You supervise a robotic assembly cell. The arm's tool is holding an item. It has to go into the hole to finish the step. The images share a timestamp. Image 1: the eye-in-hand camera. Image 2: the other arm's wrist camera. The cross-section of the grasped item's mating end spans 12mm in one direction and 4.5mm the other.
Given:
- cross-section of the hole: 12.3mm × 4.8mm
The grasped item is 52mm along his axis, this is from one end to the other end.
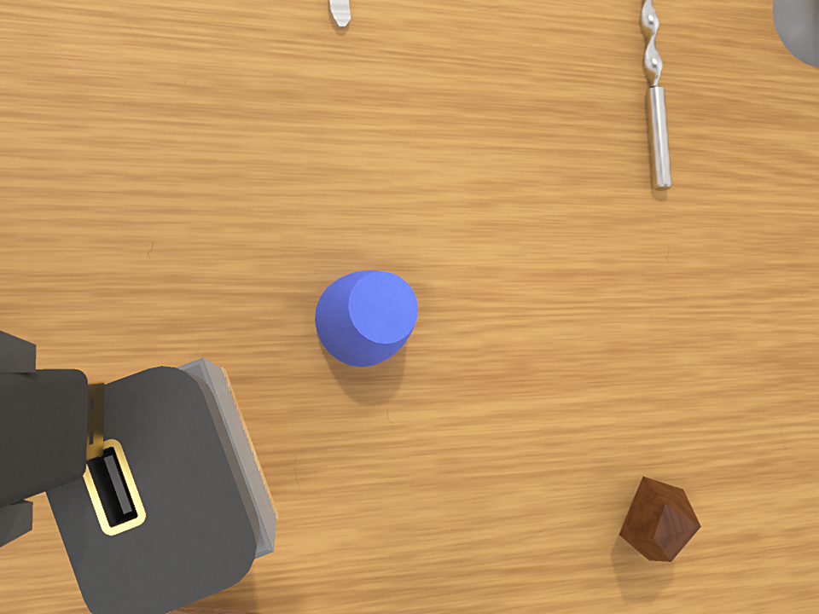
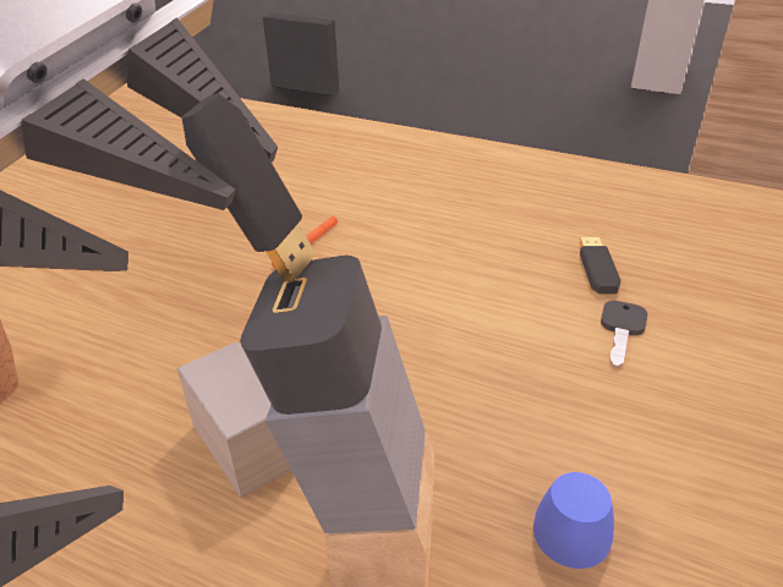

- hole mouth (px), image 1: (111, 486)
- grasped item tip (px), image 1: (90, 418)
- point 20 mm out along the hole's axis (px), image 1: (86, 498)
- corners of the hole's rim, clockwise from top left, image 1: (84, 456), (113, 445), (139, 517), (109, 528)
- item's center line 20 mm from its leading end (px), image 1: (39, 428)
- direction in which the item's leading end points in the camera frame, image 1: [0.02, 0.04, 1.00]
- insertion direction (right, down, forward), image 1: [-0.13, 0.10, 0.99]
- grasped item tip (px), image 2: (300, 267)
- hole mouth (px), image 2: (290, 294)
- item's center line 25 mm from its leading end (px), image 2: (256, 195)
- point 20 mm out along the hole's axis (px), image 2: (263, 233)
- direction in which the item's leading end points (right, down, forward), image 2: [0.41, 0.75, 0.52]
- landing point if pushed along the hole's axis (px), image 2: (301, 269)
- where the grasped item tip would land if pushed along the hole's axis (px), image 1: (91, 418)

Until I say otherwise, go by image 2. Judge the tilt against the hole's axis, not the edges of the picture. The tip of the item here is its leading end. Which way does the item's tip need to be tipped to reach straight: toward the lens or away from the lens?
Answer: Away from the lens, by 4°.

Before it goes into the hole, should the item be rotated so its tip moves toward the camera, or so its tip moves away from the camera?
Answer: It should be rotated so its tip moves away from the camera.

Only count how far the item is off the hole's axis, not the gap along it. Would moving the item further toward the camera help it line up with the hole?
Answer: Yes

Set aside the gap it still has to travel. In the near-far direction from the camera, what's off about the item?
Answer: It's too far from the camera.

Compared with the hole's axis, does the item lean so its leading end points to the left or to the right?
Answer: right

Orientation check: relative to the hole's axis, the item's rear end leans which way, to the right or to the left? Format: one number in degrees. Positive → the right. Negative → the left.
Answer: -9

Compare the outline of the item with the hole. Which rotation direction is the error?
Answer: Clockwise

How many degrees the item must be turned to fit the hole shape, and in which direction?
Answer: 21° counterclockwise

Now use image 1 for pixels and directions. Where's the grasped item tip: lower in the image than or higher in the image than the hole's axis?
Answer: higher

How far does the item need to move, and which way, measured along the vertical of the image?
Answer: 11.0 mm toward the bottom
